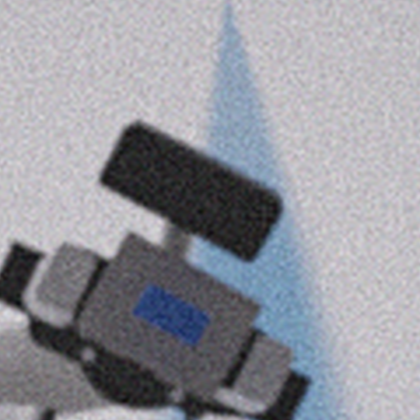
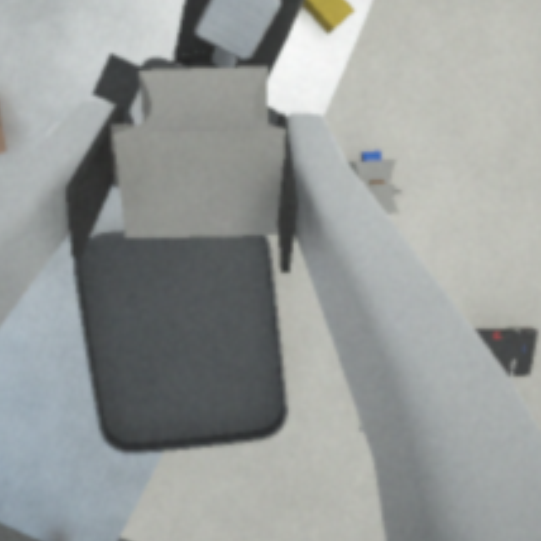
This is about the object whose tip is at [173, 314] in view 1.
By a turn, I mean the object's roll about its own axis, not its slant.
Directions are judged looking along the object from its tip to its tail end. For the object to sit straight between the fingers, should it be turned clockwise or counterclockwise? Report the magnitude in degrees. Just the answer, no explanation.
3.8 degrees counterclockwise
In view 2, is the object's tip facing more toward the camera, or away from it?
away
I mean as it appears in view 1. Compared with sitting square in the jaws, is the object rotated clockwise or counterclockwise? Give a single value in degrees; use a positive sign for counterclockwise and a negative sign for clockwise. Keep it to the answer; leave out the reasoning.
-3.8
